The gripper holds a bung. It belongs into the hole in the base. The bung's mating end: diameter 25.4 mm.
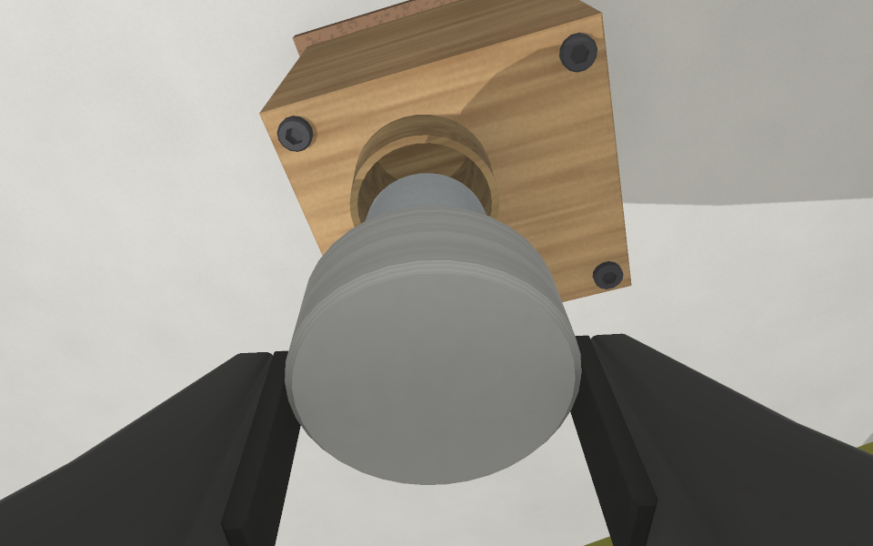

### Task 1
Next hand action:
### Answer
It's lined up and straight, so push it straight in.
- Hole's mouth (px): [424, 207]
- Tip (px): [426, 230]
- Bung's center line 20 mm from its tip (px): [429, 291]
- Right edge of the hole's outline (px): [491, 204]
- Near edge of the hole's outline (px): [421, 143]
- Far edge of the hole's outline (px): [428, 264]
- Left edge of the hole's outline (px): [357, 211]
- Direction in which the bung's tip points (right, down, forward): [-0.04, -0.53, 0.85]
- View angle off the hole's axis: 26°
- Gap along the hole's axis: 9.5 mm
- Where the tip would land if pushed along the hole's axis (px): [425, 207]
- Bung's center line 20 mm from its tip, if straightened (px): [429, 292]
